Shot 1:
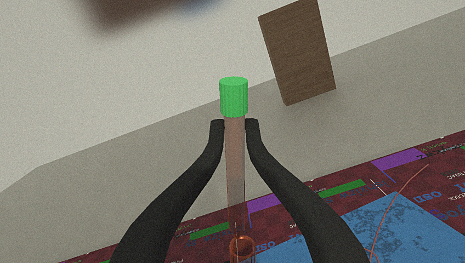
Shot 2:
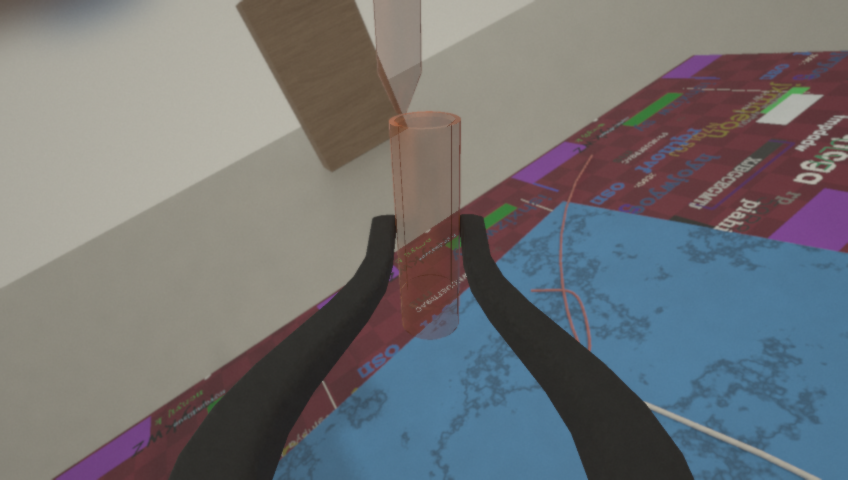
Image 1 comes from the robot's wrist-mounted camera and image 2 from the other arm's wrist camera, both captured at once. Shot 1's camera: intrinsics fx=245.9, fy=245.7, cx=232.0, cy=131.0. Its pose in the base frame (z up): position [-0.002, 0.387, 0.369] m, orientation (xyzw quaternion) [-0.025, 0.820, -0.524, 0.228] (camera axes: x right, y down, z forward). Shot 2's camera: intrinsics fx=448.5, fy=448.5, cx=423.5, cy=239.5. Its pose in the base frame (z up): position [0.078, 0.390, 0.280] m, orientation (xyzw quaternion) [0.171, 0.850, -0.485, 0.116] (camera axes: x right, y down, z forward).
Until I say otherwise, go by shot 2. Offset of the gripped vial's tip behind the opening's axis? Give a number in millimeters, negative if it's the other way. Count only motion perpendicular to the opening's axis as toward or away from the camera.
+4.0
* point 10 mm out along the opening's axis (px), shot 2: (423, 74)

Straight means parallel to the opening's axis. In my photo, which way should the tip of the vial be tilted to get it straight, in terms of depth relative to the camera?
Toward the camera

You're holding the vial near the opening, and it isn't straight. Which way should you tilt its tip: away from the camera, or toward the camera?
toward
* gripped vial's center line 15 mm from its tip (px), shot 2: (398, 45)
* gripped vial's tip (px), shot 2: (401, 112)
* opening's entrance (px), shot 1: (242, 246)
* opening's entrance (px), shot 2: (424, 119)
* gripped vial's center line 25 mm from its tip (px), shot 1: (236, 210)

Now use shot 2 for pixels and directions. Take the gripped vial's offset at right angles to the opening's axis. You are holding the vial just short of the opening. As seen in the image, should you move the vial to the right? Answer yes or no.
Yes

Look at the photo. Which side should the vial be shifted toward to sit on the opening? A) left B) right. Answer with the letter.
B
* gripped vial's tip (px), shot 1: (237, 237)
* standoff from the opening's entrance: 0.9 mm

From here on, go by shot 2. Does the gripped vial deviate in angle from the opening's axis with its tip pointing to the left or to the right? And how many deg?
left, 1°
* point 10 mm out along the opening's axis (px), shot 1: (242, 235)
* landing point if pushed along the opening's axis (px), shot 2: (401, 116)
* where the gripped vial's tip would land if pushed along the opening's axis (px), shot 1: (237, 238)

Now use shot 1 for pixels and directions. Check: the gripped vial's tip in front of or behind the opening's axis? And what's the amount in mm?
behind, 5.9 mm

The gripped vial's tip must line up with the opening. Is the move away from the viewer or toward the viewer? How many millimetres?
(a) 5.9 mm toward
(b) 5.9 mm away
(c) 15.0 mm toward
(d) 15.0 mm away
a

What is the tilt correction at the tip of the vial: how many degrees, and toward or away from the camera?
2° toward the camera

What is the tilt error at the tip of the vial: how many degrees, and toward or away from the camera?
2° away from the camera
